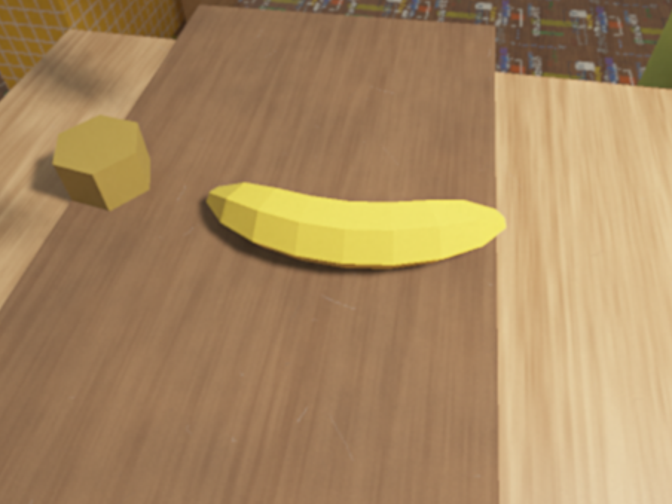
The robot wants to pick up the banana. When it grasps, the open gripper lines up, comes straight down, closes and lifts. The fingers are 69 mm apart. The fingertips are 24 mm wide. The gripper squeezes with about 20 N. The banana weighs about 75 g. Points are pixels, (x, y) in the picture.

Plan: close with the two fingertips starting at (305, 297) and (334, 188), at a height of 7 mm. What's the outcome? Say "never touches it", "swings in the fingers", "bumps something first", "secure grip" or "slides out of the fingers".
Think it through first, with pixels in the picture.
Way in: clear.
The fingers overlap it by 21 mm from their tips.
Width at the pads: 33 mm
Once gripped, the pads press on it about 5° from head-on.
Weight: about 75 g
Center of mass: (348, 227), 16 mm horizontally from the middle of where it's gripped
The pads can hold that.
Answer: secure grip
